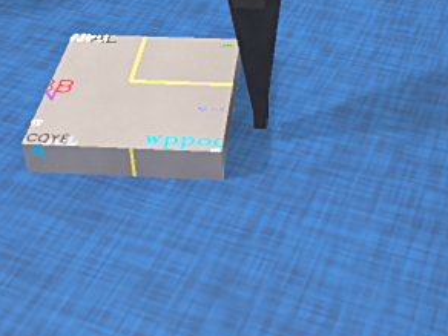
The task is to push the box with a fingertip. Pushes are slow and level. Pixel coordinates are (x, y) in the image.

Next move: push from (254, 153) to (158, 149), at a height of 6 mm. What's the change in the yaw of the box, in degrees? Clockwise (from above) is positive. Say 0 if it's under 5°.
18

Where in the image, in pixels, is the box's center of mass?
(141, 100)

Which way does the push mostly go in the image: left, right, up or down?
left
